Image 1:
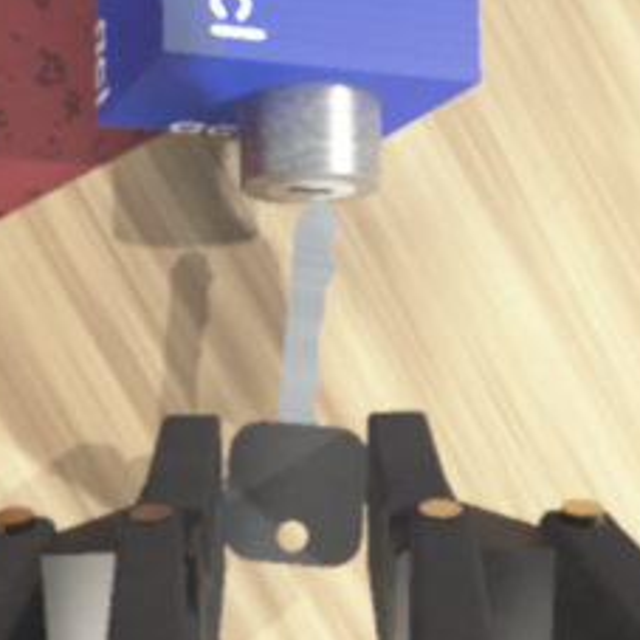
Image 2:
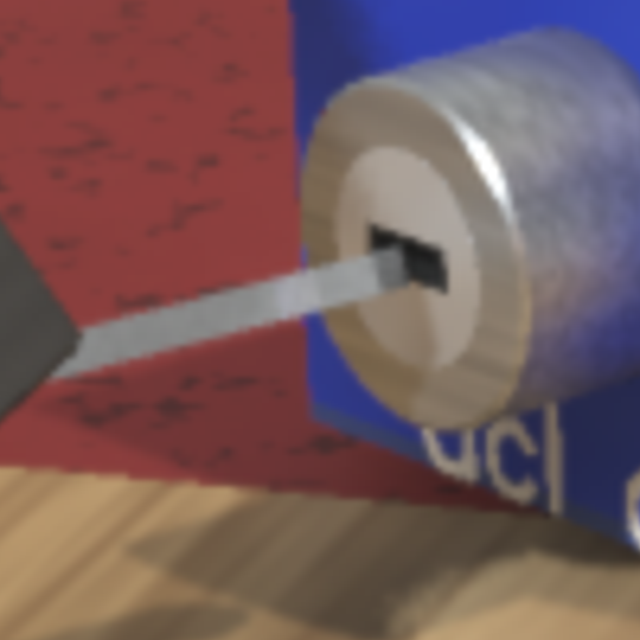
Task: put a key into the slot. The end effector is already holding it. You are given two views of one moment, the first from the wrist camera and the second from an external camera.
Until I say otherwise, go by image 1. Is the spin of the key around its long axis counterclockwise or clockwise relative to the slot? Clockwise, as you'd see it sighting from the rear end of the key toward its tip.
Counterclockwise

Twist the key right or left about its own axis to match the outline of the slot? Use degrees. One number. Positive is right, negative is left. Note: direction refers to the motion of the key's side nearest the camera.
22

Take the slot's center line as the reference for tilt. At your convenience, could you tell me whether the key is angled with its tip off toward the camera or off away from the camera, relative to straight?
Away

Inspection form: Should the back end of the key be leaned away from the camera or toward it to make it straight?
The back end should be leaned 2° away from the camera.

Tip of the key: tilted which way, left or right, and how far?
6° to the right
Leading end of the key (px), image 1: [319, 203]
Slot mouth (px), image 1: [310, 190]
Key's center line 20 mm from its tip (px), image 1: [307, 345]
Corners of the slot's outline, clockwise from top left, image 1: [284, 190], [291, 186], [336, 189], [329, 193]
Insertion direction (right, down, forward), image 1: [-0.01, -1.00, 0.08]
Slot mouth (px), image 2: [408, 257]
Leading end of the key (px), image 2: [395, 268]
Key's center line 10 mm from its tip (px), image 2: [237, 309]
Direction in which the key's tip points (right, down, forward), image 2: [0.84, -0.27, 0.46]
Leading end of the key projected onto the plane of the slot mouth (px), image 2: [422, 260]
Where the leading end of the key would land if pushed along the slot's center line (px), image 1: [319, 190]

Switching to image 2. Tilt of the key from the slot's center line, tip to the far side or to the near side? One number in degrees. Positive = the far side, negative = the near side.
-6

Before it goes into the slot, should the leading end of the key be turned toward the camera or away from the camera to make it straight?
away
